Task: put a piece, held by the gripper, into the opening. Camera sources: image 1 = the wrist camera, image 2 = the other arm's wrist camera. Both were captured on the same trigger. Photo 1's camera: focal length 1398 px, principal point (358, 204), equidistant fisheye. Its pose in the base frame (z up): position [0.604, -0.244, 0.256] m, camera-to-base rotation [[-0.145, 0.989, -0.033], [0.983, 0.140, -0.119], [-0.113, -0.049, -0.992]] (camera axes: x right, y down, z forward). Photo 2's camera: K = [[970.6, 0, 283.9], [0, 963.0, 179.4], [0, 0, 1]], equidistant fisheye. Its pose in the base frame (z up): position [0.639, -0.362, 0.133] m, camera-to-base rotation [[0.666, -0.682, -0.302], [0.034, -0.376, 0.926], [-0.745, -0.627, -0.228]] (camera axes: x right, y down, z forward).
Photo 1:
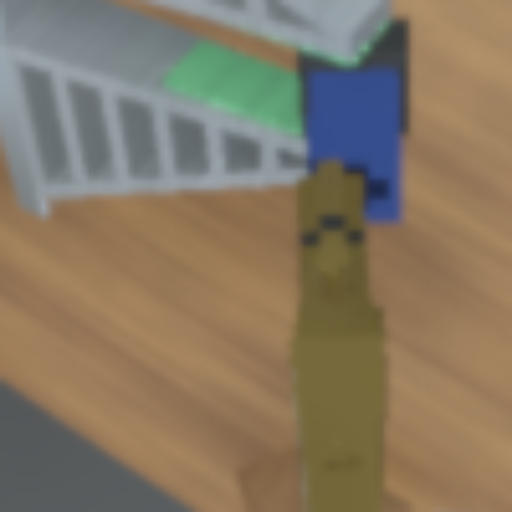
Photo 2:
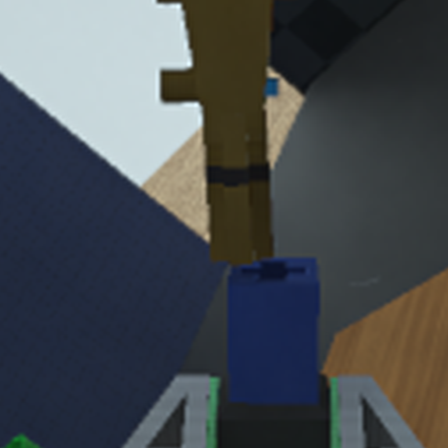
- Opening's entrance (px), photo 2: (273, 270)
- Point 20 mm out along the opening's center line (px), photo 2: (273, 97)

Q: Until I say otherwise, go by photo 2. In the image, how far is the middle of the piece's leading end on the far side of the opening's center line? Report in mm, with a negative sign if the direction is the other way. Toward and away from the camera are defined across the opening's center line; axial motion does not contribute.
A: -2.6

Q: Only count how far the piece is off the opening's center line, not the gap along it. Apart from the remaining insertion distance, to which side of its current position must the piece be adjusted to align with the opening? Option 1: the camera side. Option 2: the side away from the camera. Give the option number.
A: 2
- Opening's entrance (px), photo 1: (355, 190)
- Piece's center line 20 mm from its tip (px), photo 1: (335, 320)
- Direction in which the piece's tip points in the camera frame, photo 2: [0.05, 0.99, 0.16]
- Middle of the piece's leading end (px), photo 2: (242, 258)
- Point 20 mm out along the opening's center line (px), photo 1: (356, 331)
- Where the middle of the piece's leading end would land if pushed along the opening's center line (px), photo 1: (330, 169)
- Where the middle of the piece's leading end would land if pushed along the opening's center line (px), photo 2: (242, 276)

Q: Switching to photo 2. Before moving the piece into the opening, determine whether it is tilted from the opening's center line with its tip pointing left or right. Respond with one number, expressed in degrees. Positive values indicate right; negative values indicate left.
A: 3

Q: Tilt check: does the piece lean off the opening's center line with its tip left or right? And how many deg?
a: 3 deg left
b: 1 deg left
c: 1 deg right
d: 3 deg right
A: d
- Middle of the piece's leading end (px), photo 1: (329, 183)
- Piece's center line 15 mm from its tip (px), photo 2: (235, 125)
